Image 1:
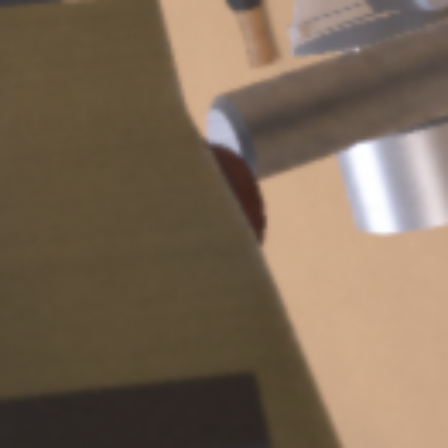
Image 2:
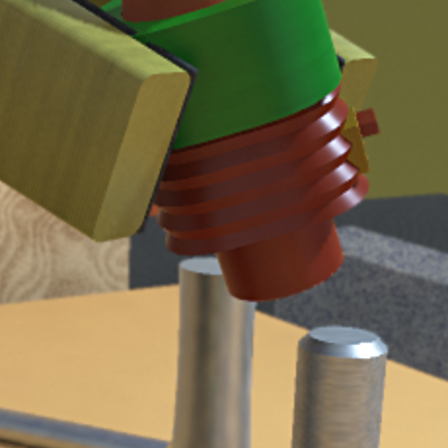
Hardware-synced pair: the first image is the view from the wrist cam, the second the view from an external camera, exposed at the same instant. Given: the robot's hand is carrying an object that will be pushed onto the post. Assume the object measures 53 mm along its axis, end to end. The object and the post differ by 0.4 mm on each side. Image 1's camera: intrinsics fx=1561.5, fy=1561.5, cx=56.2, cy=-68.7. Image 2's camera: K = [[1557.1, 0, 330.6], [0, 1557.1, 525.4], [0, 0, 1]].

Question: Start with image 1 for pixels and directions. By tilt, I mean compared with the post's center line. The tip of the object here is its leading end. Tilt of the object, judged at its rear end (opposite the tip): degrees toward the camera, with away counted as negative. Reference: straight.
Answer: 21°
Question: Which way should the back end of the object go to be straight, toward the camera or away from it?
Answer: Away from the camera, by 21°.
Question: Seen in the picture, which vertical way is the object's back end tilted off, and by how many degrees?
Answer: Up, 7°
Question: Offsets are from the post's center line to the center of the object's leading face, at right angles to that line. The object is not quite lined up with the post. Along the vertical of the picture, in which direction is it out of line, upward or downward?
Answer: Downward
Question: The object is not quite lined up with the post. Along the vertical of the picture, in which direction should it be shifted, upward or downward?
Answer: Upward
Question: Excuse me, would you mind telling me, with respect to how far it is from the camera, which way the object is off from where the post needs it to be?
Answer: Too near the camera
